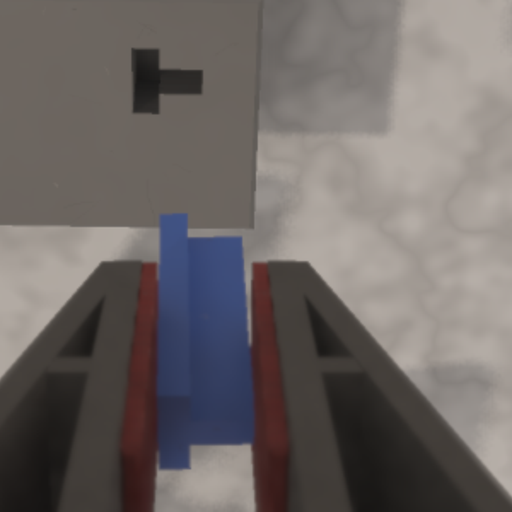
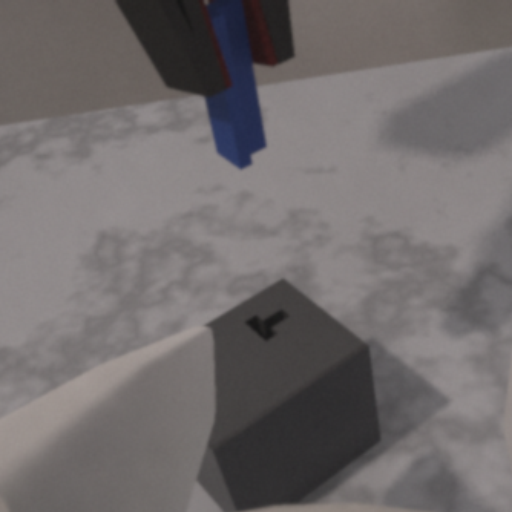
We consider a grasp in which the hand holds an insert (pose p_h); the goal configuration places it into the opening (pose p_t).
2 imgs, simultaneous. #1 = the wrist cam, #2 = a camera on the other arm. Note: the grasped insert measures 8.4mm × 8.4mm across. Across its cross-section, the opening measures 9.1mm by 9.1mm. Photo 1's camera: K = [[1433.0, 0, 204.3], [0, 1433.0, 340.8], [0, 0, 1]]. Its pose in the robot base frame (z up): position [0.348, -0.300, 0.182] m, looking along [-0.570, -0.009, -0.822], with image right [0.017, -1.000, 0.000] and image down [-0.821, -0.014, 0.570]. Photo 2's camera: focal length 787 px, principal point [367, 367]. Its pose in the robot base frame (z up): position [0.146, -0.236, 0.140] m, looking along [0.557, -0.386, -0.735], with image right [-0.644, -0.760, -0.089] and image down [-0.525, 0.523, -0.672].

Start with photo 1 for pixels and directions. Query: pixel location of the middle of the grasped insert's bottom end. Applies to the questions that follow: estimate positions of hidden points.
[201, 248]

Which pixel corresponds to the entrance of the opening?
[167, 81]

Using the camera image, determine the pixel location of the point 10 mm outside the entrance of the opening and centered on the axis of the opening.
[165, 116]

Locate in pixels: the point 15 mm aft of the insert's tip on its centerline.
[203, 334]

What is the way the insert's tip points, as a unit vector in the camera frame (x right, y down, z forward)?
[-0.02, -0.60, 0.80]

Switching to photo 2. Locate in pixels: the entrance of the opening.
[270, 321]

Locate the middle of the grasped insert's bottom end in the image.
[246, 152]

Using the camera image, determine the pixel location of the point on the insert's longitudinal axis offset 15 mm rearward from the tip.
[232, 82]

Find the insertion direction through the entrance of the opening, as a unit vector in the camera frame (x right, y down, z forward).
[0.09, 0.67, 0.74]

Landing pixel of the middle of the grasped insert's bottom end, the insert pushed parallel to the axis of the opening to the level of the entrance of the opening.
[282, 310]

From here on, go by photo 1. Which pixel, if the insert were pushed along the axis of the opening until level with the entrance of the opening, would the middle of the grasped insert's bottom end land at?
[202, 73]

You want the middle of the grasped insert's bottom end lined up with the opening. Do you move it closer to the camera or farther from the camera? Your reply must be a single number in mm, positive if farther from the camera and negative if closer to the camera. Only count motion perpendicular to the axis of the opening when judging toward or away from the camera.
1

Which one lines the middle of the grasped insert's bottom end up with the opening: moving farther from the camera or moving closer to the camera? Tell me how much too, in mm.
1 mm farther

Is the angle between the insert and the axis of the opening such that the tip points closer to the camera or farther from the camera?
Closer

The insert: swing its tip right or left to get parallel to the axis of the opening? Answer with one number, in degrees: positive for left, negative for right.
-1.1

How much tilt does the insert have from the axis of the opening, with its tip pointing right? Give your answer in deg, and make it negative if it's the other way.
-1.1
